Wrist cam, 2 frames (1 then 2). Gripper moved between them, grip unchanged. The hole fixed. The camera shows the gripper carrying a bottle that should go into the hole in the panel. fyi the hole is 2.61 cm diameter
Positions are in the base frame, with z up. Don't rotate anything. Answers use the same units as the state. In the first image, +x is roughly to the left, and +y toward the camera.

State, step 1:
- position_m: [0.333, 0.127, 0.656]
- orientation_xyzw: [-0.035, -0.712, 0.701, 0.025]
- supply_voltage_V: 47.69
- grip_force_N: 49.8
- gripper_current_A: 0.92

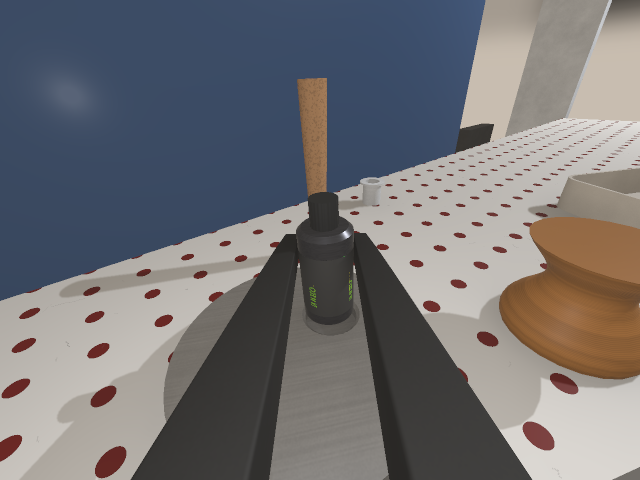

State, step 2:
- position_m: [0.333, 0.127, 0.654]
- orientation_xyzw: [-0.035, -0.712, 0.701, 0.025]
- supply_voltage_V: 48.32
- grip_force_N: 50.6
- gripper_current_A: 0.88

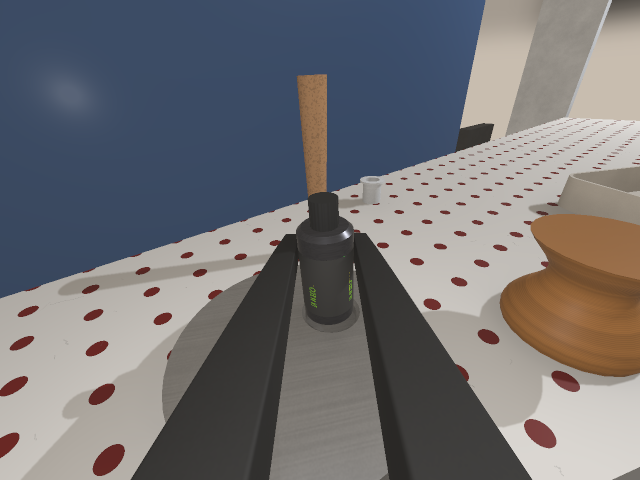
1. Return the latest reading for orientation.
[-0.035, -0.712, 0.701, 0.025]
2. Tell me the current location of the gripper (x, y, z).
[0.333, 0.127, 0.654]
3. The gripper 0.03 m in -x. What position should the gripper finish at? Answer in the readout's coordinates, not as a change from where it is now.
[0.303, 0.127, 0.654]
